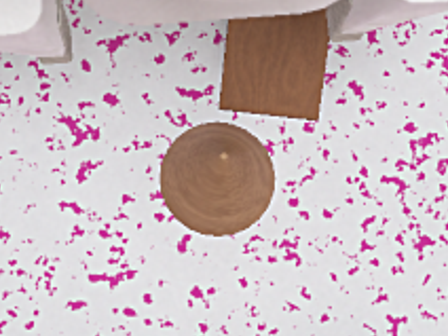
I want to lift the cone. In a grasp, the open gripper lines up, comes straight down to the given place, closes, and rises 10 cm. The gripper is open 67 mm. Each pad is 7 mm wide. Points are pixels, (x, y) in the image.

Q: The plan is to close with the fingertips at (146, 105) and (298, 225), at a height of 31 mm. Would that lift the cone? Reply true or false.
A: true
